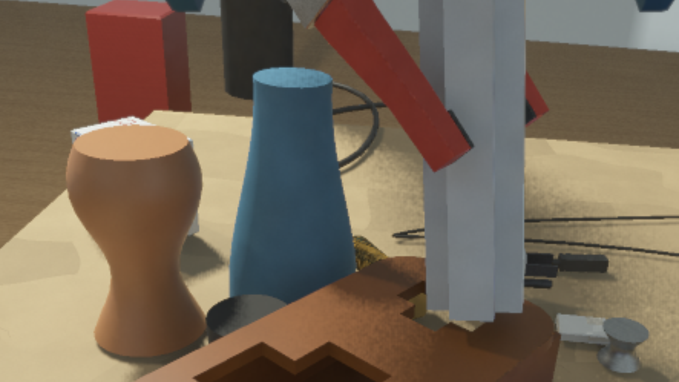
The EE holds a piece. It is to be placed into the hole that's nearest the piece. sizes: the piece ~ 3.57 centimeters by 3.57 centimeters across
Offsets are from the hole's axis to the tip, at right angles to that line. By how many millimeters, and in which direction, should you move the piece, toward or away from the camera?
7 mm away from the camera
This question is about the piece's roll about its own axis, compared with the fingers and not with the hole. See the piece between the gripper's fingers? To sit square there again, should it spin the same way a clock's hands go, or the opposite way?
It should spin the same way as a clock's hands, by 30°.
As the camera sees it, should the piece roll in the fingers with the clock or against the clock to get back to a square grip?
with the clock
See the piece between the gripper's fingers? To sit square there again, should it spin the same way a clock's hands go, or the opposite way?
It should spin the same way as a clock's hands, by 30°.
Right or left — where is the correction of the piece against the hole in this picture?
Left
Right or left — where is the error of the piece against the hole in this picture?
Right
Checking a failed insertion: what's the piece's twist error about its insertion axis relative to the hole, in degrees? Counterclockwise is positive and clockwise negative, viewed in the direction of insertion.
29°
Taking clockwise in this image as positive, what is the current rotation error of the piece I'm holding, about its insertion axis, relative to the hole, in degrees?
-29°
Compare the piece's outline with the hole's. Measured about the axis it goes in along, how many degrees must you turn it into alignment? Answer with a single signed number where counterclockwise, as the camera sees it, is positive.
-29 degrees
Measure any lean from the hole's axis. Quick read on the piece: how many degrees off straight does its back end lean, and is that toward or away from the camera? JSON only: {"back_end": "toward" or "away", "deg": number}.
{"back_end": "away", "deg": 11}
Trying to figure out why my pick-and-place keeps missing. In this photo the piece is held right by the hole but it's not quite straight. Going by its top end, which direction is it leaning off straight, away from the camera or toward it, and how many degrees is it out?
Away from the camera, 11°
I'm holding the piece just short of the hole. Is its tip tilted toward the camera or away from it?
Toward the camera.
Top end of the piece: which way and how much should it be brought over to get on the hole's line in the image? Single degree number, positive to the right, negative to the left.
7°
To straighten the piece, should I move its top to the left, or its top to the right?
Top to the right
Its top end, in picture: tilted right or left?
left
